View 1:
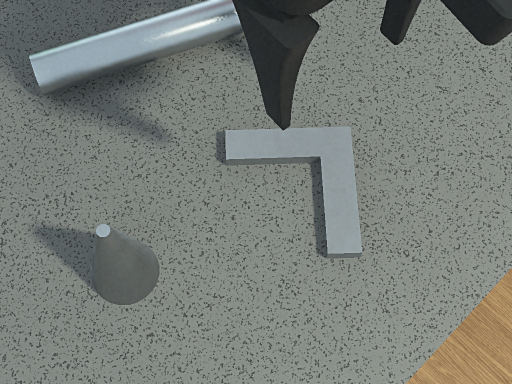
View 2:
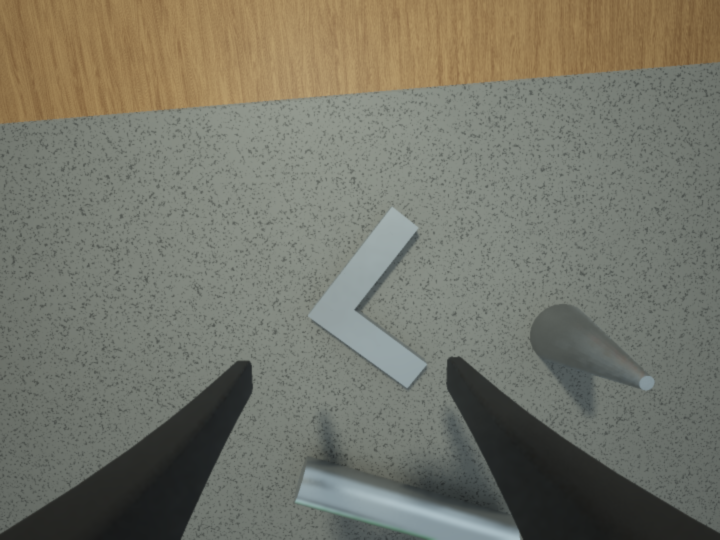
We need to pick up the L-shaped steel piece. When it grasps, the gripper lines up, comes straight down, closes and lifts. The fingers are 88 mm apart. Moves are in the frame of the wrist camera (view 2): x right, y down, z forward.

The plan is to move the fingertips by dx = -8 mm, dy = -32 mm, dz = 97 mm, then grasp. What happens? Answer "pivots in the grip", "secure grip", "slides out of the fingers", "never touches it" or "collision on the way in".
never touches it

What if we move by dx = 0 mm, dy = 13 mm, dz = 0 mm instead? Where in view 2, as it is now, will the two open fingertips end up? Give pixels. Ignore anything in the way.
[252, 404] and [446, 400]

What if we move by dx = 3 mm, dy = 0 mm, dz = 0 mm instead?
[258, 375] and [452, 372]

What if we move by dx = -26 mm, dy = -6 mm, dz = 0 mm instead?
[194, 361] and [389, 358]

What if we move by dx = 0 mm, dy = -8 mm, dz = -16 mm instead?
[240, 367] and [455, 363]
